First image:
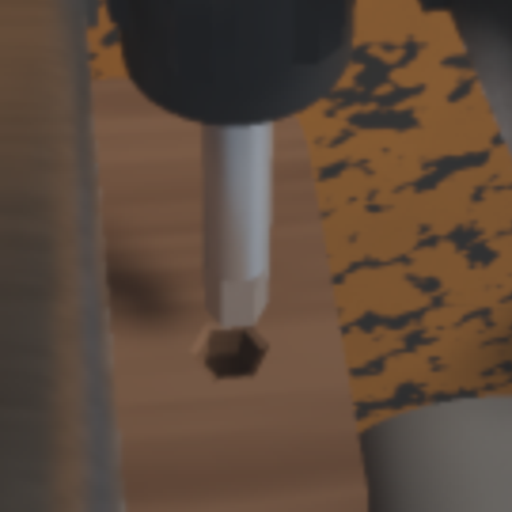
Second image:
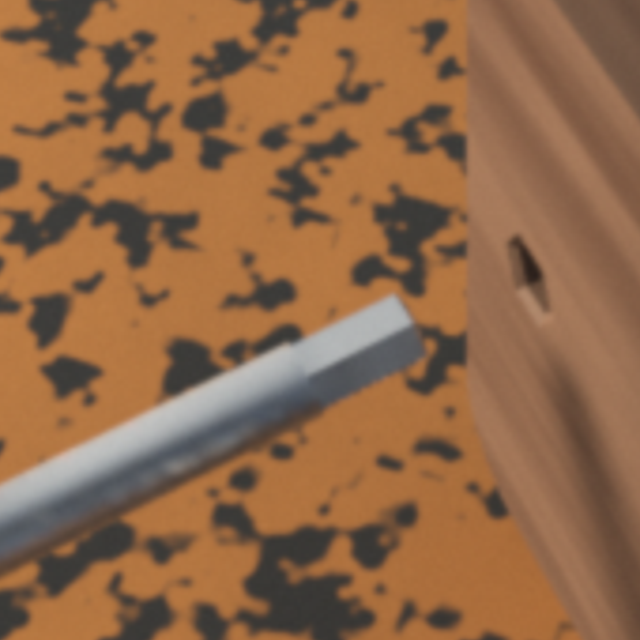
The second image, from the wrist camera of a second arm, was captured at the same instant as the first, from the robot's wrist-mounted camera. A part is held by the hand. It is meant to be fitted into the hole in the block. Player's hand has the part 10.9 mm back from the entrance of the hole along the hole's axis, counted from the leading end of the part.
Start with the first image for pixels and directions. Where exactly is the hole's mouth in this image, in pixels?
(229, 349)
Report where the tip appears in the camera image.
(235, 307)
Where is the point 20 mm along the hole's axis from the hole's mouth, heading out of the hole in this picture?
(242, 270)
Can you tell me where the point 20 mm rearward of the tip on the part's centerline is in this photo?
(236, 201)
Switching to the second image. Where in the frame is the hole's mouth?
(528, 280)
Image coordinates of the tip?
(412, 325)
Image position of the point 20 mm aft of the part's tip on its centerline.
(194, 434)
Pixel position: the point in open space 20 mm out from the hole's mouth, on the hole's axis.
(310, 361)
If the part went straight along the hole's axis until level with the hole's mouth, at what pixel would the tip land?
(529, 282)
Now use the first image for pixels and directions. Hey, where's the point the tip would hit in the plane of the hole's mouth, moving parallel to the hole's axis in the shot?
(229, 348)
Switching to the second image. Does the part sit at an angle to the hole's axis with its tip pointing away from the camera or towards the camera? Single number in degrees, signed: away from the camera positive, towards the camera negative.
-4
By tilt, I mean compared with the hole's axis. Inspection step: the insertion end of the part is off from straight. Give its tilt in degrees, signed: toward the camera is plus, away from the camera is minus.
4°
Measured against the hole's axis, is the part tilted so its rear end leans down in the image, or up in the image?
Down
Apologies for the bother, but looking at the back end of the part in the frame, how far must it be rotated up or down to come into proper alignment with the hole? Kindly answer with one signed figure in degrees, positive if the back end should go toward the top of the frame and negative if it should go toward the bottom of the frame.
+6°
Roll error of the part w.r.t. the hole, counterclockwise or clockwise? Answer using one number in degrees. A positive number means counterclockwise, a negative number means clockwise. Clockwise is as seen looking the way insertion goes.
-2
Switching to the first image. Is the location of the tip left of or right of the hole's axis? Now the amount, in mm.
0.1 mm left
